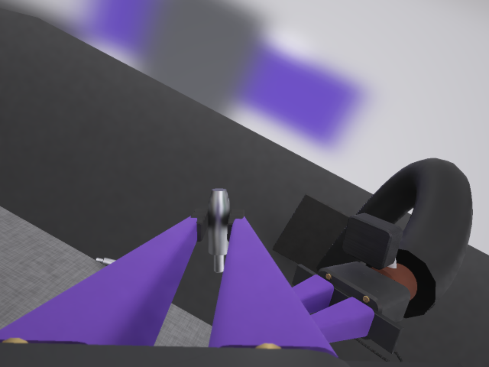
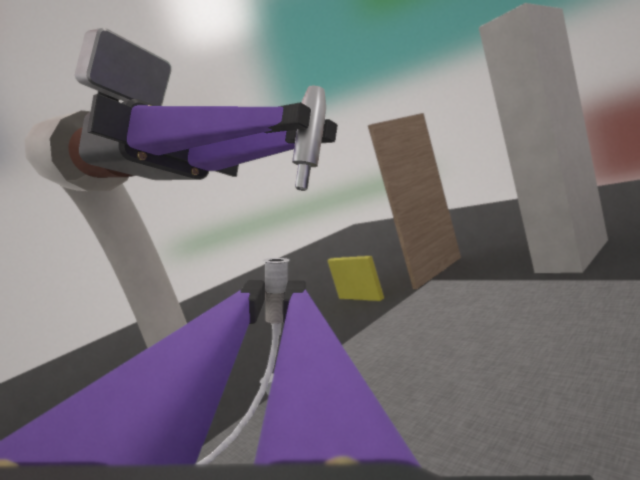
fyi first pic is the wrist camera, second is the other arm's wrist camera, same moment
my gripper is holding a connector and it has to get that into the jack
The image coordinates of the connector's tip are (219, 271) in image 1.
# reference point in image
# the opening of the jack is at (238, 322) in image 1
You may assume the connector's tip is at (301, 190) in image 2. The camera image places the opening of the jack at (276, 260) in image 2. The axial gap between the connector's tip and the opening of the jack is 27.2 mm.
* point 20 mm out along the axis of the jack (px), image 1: (247, 288)
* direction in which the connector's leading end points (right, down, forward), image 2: [-0.15, 0.99, -0.03]
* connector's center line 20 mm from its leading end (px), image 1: (219, 234)
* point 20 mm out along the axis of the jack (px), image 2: (275, 209)
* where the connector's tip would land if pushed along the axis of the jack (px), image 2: (301, 254)
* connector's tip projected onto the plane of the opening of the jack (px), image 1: (208, 317)
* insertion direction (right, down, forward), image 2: [-0.01, 0.99, 0.13]
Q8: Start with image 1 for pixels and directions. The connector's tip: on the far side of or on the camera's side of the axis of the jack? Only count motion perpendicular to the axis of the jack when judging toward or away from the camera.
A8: camera's side
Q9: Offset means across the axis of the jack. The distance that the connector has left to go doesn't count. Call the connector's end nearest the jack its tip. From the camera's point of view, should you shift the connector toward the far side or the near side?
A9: The far side
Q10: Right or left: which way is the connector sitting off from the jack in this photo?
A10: left
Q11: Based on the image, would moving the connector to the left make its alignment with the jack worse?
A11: Yes
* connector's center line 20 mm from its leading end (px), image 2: (308, 142)
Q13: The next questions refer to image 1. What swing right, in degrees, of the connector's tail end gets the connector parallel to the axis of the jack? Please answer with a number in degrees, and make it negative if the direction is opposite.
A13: 12
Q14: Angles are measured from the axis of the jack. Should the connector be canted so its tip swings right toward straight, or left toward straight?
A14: Left
